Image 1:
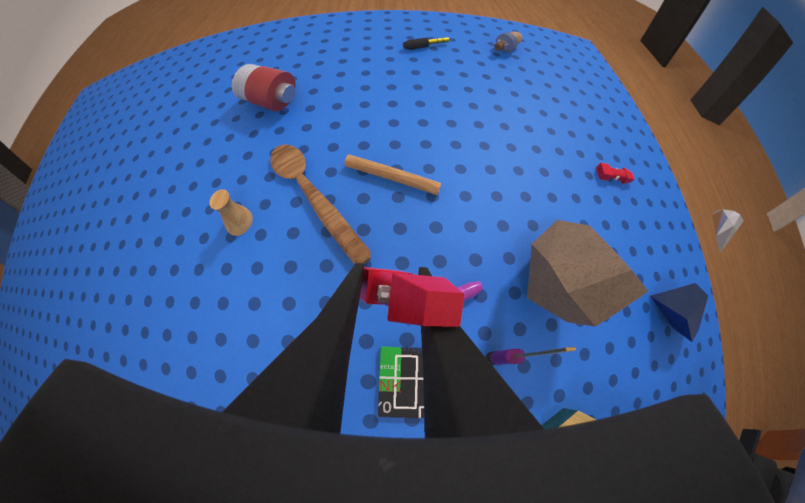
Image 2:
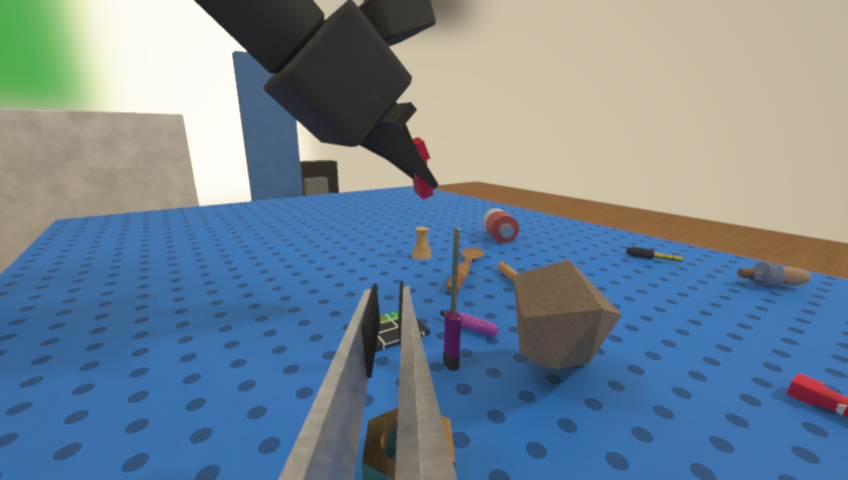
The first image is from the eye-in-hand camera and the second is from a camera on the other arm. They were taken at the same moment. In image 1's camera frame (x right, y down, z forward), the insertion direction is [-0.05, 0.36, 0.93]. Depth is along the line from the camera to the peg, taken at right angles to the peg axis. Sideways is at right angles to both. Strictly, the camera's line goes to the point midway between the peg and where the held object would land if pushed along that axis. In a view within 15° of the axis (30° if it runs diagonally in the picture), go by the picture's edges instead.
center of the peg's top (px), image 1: [571, 349]
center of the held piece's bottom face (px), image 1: [379, 284]
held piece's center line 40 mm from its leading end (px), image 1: [431, 304]
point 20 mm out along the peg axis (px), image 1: [601, 343]
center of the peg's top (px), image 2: [456, 228]
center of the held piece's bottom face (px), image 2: [424, 193]
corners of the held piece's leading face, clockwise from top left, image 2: [414, 191], [424, 186], [434, 195], [423, 200]
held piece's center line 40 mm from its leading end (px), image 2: [417, 148]
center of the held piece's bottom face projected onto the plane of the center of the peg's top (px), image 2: [423, 202]
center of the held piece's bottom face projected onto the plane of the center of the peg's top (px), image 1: [380, 289]
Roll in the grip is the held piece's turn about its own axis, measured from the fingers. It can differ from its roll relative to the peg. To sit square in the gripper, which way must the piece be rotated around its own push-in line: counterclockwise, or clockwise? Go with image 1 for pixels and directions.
It must be rotated counterclockwise, by 3 degrees.
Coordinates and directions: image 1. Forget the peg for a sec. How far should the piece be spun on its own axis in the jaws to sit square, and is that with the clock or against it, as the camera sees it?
3 degrees against the clock
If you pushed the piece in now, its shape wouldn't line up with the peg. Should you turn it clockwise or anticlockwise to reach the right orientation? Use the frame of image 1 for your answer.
Turn it clockwise.
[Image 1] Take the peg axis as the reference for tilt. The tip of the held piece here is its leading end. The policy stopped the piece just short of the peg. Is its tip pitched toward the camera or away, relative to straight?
Its tip is pitched toward the camera.
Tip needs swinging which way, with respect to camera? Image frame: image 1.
Away from the camera.
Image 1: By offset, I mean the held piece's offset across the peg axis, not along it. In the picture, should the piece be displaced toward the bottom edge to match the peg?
Yes
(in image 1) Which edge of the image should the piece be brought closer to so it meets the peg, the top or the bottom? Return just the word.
bottom
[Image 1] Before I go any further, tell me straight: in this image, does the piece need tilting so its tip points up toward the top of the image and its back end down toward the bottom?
No
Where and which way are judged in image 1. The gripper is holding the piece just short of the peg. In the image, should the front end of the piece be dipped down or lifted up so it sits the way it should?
down
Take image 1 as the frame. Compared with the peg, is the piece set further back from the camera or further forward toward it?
Further forward
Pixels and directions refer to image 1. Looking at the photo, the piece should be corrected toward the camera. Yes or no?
No
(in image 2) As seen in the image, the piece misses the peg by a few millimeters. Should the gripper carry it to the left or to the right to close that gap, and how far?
To the right, 23 mm
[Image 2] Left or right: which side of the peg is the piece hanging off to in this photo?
left
